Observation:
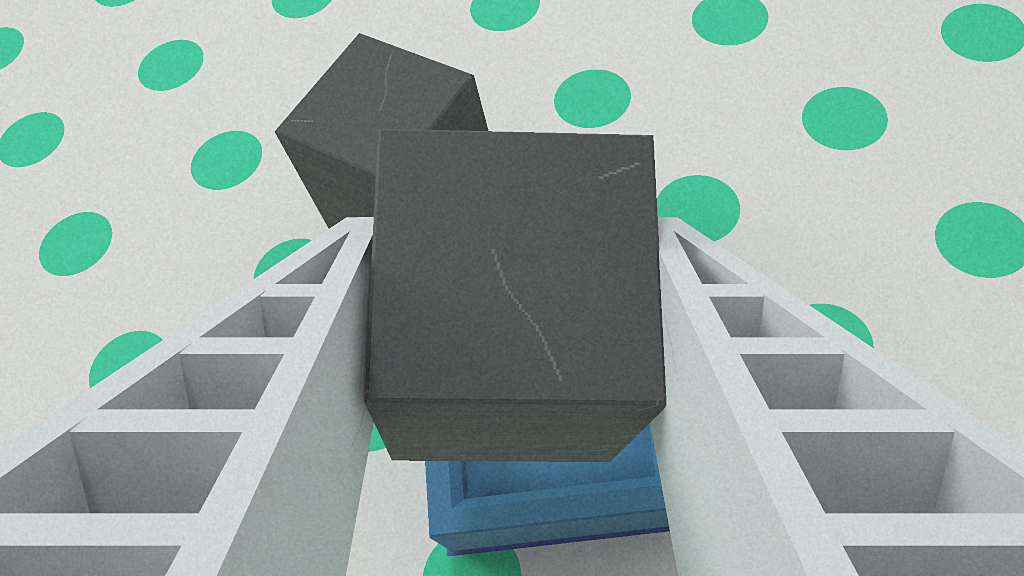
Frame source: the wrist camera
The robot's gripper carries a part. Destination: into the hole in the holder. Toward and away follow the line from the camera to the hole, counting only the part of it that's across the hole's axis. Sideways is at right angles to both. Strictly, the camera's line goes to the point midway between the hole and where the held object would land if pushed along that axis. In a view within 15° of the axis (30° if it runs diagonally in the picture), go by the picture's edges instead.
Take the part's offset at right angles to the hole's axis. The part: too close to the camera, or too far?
Too close
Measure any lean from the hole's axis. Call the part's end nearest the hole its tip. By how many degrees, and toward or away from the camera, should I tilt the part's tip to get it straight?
7 degrees, toward the camera.
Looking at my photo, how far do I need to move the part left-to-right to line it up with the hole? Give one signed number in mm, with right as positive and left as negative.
+4.6 mm
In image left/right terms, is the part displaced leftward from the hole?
Yes
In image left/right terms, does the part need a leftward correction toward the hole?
No
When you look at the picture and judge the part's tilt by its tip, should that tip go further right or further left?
The tip should go further right.
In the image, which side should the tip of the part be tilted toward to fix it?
Right
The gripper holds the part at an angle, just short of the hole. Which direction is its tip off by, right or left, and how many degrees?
Left, 9 degrees
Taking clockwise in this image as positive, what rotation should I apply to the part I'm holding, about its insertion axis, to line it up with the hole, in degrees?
-5°
